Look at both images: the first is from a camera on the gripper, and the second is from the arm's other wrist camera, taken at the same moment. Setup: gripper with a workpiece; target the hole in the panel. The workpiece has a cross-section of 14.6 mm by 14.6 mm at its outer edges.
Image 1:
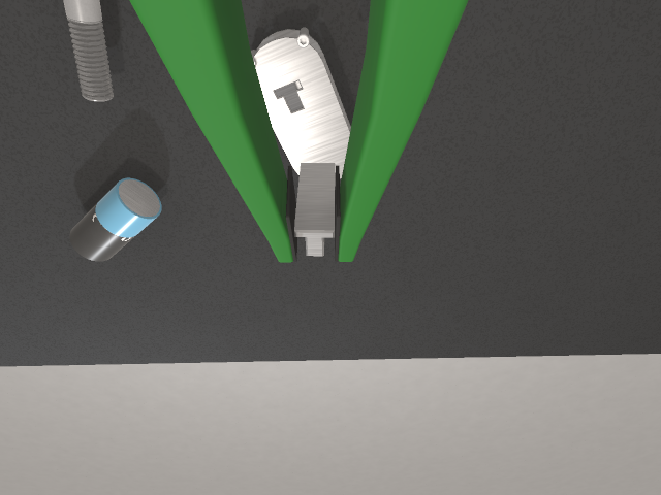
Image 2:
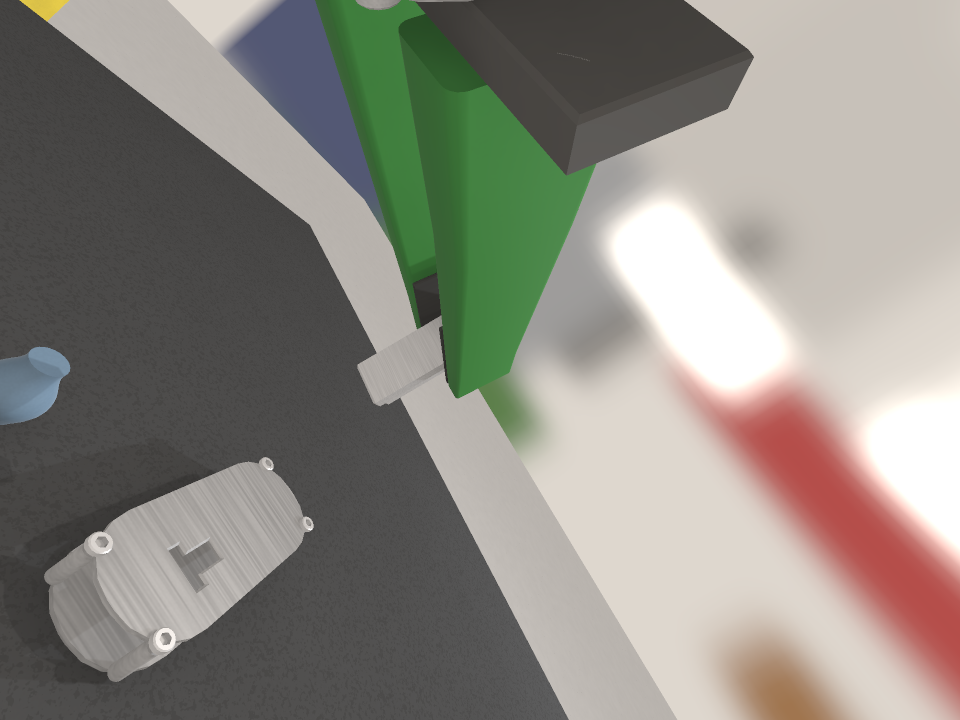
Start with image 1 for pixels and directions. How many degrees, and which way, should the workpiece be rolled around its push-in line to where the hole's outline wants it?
21° counterclockwise.
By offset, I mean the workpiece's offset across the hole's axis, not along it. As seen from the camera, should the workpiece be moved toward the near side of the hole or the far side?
near
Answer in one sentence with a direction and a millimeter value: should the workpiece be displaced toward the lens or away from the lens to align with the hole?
It should be displaced 3.2 mm toward the lens.
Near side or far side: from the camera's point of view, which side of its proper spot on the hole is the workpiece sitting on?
Far side
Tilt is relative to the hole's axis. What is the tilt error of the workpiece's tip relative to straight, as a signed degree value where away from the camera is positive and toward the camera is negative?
-8°
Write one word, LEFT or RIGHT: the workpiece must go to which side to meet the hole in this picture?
LEFT
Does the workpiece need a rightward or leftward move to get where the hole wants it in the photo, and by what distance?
Leftward, 16.0 mm
